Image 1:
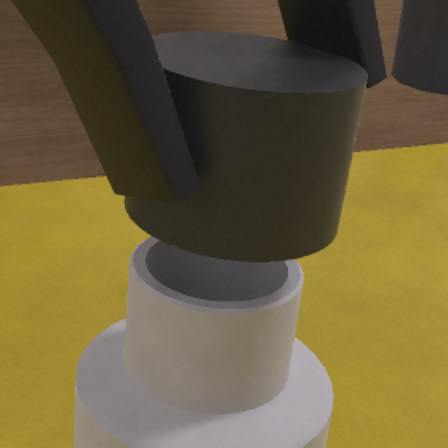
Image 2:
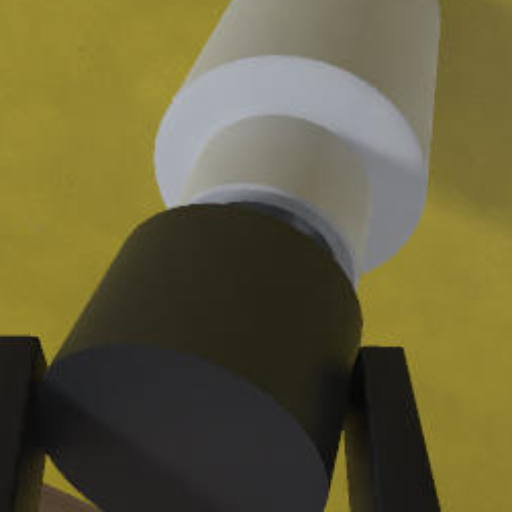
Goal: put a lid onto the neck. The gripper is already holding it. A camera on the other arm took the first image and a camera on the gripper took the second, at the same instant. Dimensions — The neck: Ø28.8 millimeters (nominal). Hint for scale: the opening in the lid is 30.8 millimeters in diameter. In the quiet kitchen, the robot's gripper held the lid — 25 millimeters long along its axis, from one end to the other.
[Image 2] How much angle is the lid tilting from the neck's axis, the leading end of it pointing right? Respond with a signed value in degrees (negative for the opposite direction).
2.3
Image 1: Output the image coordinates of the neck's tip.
[216, 263]
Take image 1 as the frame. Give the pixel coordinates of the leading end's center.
[230, 212]
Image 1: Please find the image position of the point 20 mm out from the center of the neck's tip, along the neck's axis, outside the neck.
[228, 151]
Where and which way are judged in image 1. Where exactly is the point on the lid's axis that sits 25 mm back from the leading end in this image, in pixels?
[252, 61]
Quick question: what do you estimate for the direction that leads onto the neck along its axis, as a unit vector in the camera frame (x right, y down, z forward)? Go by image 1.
[-0.08, 0.91, 0.41]
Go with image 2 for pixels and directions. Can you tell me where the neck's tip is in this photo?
[256, 268]
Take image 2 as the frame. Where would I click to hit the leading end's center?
[234, 307]
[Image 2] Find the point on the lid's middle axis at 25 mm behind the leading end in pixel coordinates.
[175, 455]
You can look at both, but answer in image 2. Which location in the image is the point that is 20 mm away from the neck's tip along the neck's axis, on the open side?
[224, 370]
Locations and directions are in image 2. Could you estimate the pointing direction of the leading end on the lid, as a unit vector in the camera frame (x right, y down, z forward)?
[0.30, -0.56, 0.77]
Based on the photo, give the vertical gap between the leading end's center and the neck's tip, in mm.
9.4 mm
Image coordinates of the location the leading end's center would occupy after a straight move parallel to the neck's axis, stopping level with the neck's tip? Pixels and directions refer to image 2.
[248, 263]
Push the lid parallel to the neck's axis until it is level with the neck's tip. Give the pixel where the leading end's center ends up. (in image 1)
[225, 263]
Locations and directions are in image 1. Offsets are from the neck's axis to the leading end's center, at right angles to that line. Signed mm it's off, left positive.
-1.3 mm
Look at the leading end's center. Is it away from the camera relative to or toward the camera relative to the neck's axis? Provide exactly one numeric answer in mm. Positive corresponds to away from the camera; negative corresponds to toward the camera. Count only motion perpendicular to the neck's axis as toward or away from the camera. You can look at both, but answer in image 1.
0.4
